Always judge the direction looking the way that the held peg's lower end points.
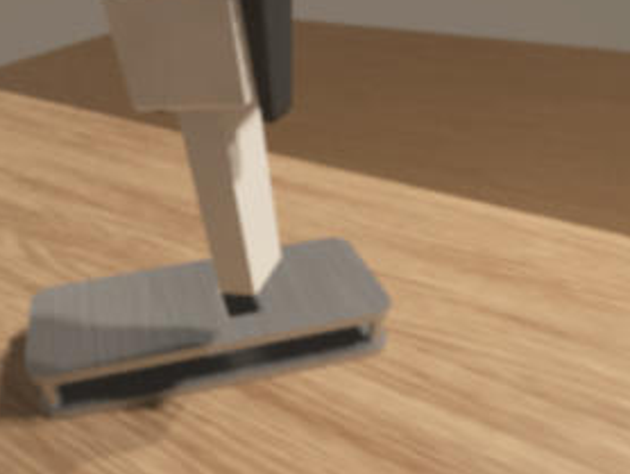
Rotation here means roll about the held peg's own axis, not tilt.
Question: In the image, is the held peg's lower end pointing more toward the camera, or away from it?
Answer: Away
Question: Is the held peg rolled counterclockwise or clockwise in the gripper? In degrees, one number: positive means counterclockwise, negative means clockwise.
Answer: 14
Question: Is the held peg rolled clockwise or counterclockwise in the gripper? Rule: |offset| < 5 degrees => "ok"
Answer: Counterclockwise
